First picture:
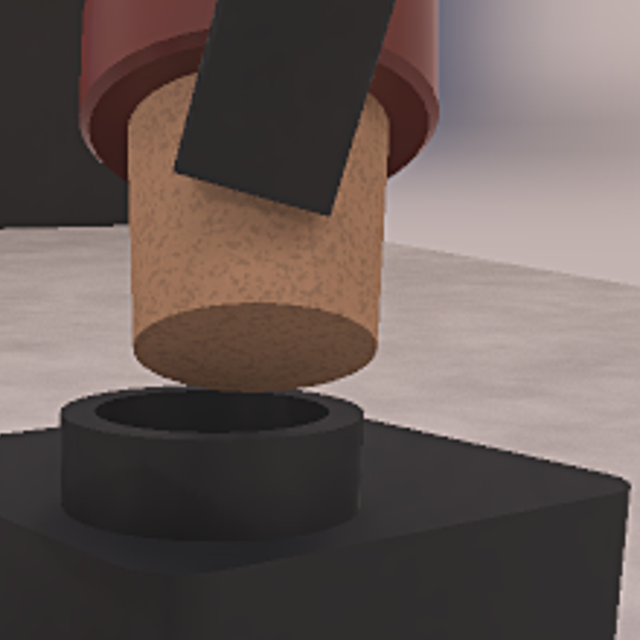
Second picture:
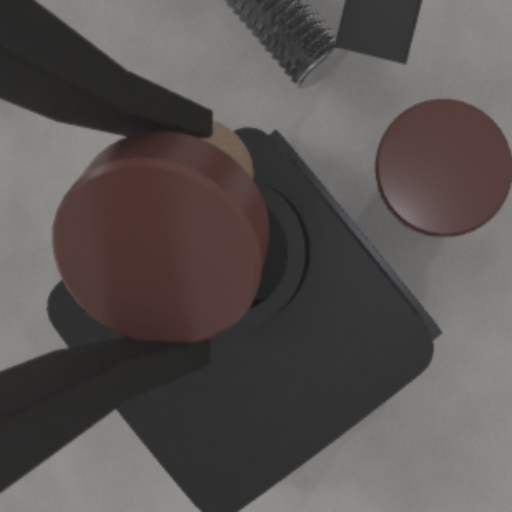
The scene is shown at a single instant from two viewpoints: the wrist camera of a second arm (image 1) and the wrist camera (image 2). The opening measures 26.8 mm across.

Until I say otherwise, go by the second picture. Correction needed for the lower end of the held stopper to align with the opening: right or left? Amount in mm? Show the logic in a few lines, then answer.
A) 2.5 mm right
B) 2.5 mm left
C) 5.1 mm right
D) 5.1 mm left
Leading end at (196, 170), opening at (228, 252)
Gap along the axis ≈ 9.3 mm
Pushed straight in, it lands at (206, 174)
Its miss has a component of 22.4 px left
Scale that way ≈ 4.36 px/mm
Offset = 22.4 / 4.36 = 5.1 mm
Answer: C
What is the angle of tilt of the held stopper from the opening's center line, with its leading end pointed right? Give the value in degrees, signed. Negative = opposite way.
-1
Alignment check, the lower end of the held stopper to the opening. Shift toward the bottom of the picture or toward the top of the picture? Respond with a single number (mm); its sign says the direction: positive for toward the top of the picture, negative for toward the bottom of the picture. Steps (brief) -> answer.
Leading end at (196, 170), opening at (228, 252)
Gap along the axis ≈ 9.3 mm
Pushed straight in, it lands at (206, 174)
Its miss has a component of 78.3 px toward the top of the picture
Scale that way ≈ 4.47 px/mm
Offset = 78.3 / 4.47 = 17.5 mm
Answer: -17.5
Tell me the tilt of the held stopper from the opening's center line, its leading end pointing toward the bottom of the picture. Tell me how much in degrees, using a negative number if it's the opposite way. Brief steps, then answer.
Leading end at (196, 170)
30 mm back along its center line: (162, 240)
If it were straight, that would be at (153, 154)
The difference has a component of 84.1 px toward the bottom of the picture
At about 5.73 px/mm, that's 84.1 / 5.73 = 14.7 mm
Its rear end leans asin(14.7 / 30) = 29° that way, so its leading end points toward the top of the picture
Answer: -29
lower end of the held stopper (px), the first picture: (254, 350)
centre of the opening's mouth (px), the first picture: (211, 409)
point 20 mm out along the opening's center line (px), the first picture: (213, 228)
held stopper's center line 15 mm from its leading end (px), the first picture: (256, 212)
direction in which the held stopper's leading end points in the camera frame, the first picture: [-0.03, 0.98, -0.18]
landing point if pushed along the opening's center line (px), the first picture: (252, 441)
